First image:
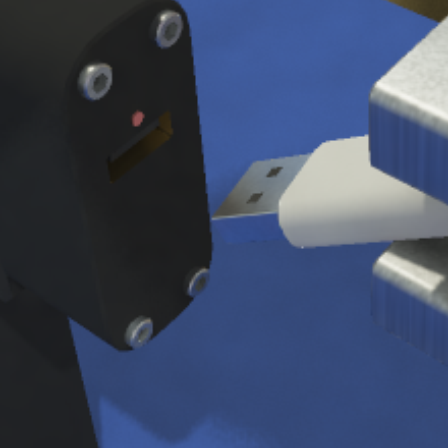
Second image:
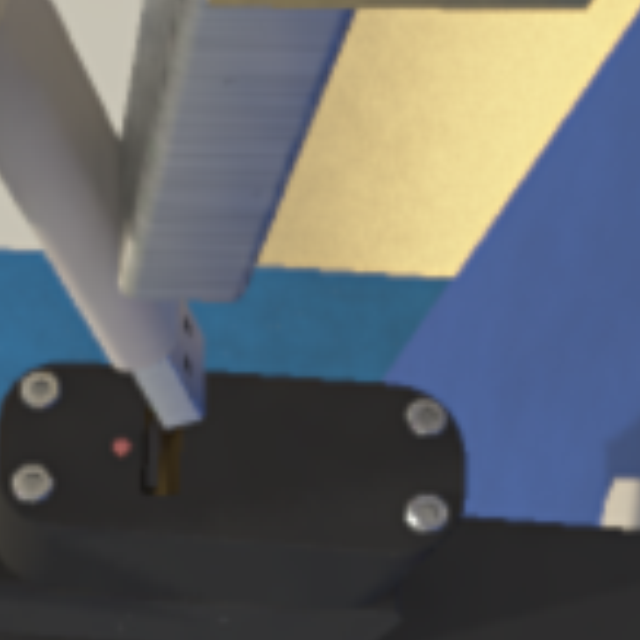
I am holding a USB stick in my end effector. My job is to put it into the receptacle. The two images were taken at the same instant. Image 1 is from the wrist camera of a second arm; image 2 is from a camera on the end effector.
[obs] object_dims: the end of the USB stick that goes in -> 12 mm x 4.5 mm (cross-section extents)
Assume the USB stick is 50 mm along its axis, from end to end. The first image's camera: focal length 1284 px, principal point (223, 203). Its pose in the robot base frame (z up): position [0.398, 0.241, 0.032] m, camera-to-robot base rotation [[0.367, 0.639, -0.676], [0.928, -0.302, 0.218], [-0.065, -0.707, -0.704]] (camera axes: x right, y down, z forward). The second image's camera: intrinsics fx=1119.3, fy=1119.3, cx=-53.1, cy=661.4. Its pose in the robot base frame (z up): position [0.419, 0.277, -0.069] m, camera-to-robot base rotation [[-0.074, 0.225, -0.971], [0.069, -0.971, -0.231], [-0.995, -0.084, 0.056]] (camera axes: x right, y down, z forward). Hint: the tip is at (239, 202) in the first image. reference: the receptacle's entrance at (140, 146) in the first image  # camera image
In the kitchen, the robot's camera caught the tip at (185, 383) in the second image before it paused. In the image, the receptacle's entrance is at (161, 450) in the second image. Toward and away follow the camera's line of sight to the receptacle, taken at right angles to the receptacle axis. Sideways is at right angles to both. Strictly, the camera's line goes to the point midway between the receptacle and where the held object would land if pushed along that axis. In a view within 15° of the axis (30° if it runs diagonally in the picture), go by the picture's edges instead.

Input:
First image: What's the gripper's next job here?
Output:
Tilt the USB stick's rear end 26° down in the image and 18° away from the camera, pivoting on its tip. Roll it 3° clockwise, as seen from its rear end. Then guide it straight in.

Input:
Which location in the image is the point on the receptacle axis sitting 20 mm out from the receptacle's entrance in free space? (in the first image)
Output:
(251, 209)

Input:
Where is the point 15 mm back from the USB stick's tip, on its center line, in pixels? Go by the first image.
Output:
(330, 192)

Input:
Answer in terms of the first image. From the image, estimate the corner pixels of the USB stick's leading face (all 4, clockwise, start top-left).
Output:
(253, 160), (269, 187), (226, 245), (209, 218)

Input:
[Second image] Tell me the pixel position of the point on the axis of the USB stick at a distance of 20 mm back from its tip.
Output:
(118, 260)

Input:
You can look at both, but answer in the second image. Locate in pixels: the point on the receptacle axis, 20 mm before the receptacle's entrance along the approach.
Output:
(188, 374)

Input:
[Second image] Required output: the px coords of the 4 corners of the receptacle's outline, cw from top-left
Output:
(145, 406), (182, 408), (178, 496), (139, 493)

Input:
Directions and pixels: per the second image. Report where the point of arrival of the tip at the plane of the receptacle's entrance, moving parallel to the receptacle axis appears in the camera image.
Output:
(161, 450)

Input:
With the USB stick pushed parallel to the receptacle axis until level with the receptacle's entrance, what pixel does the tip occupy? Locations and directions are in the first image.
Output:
(140, 146)

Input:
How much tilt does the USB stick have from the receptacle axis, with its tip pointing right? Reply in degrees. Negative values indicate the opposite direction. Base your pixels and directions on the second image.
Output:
+31

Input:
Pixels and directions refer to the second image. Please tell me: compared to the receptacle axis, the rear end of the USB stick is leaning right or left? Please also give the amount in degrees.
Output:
31° left

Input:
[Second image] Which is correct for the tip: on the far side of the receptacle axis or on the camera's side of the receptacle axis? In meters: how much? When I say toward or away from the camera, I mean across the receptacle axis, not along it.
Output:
0.000 m

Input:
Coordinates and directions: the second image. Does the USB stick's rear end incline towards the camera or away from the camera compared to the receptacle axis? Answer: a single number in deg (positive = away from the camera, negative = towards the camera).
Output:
+4

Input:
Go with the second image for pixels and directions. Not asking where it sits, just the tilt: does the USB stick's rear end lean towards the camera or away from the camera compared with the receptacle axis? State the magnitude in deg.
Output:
4° away
